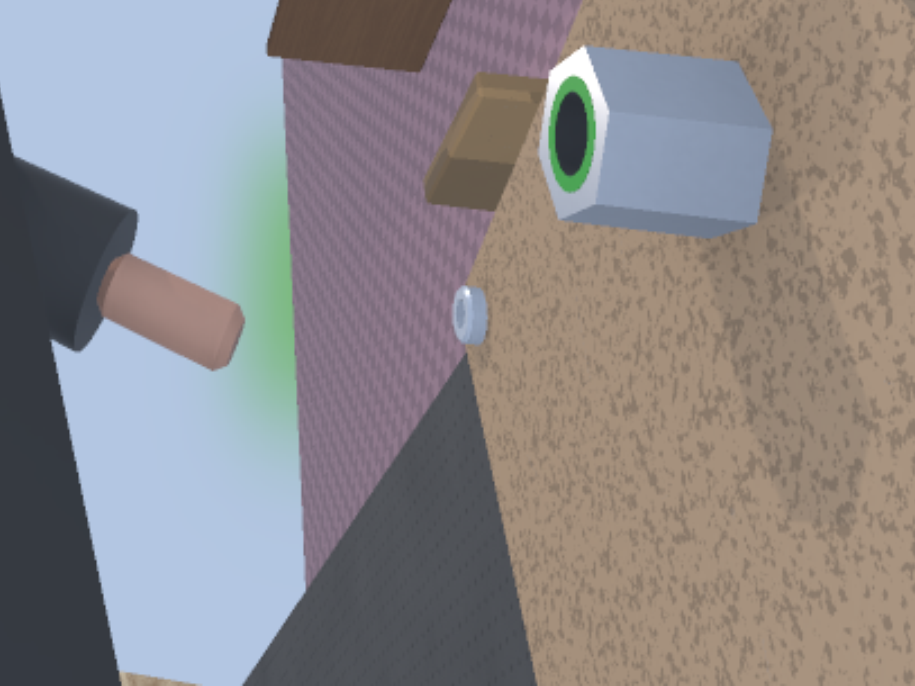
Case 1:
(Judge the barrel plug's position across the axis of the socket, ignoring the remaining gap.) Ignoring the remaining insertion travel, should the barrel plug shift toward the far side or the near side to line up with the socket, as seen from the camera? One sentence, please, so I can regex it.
It should shift toward the near side.
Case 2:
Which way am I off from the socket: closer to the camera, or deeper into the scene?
Deeper into the scene.
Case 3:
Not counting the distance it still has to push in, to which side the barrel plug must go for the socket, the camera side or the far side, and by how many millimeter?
To the camera side, 6 mm.
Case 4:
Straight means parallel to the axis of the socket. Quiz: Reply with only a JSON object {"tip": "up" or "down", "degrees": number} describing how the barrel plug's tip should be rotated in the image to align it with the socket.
{"tip": "up", "degrees": 17}
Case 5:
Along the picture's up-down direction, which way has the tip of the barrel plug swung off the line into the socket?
Downward
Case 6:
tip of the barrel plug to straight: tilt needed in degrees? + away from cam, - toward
+14°
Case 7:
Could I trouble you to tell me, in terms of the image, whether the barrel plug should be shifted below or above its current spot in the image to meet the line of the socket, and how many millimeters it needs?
Above, 18 mm
